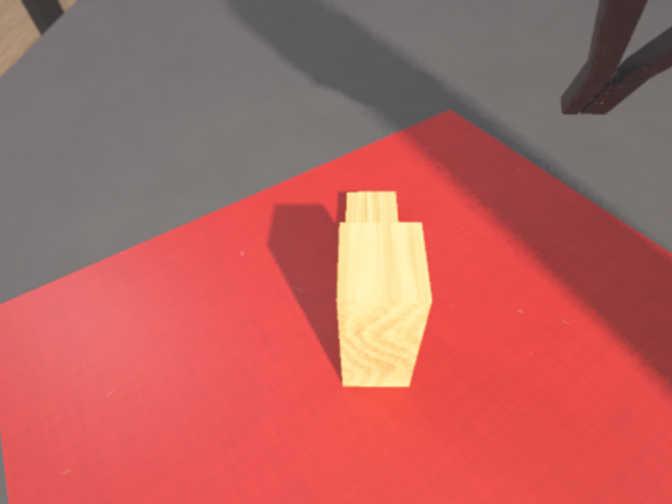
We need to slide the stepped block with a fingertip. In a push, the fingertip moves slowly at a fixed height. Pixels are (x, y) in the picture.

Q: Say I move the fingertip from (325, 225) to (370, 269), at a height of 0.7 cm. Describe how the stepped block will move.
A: It slides, and turns clockwise by about 25° (seen from above).
